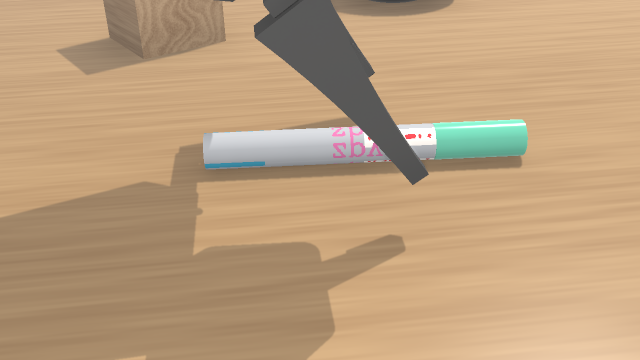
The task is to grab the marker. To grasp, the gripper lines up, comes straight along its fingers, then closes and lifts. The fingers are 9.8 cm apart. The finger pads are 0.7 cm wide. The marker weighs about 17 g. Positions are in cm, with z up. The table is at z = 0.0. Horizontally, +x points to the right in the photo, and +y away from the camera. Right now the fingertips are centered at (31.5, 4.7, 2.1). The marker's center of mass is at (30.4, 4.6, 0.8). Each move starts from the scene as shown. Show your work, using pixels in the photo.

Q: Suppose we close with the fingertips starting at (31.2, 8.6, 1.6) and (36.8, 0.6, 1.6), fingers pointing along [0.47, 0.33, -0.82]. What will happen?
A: Open fingertips: (376, 93) and (538, 170)
Their height above the table: 1.6 cm
Way in: clear.
The fingers overlap it by 0.3 cm from their tips.
They meet a corner or a slope.
That's too steep for friction to hold.
Answer: It slips out of the fingers as they lift.

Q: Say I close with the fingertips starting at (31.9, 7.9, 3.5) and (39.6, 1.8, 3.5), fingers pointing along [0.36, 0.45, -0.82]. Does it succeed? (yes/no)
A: Open fingertips: (394, 61) and (609, 111)
Their height above the table: 3.5 cm
Way in: clear.
Between the pads: nothing. They close 2.0 cm short of it.
Answer: no

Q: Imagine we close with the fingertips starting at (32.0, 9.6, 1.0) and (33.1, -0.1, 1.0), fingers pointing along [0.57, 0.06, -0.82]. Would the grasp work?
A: Open fingertips: (390, 97) and (442, 195)
Their height above the table: 1.0 cm
Way in: clear.
The fingers overlap it by 1.0 cm from their tips.
Width at the pads: 1.5 cm
Once gripped, the pads press on it about 5° from head-on.
Weight: about 17 g
Center of mass: (365, 144)
The pads can hold that.
Answer: Yes.

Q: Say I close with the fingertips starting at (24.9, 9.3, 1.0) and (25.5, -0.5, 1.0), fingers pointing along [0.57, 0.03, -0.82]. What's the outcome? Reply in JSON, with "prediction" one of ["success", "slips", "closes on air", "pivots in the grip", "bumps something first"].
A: Open fingertips: (250, 101) and (240, 202)
Their height above the table: 1.0 cm
Way in: clear.
The fingers overlap it by 1.0 cm from their tips.
Width at the pads: 1.5 cm
Once gripped, the pads press on it about 5° from head-on.
Weight: about 17 g
Center of mass: (365, 144)
The pads can hold that.
Answer: {"prediction": "success"}

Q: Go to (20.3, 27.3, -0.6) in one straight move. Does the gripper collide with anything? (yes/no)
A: Path of the gripper's tip: (389, 117) to (211, 30)
Height above the table: 2.1 cm to -0.6 cm
After 4.8 cm, a finger hits the marker at (347, 138).
Answer: yes
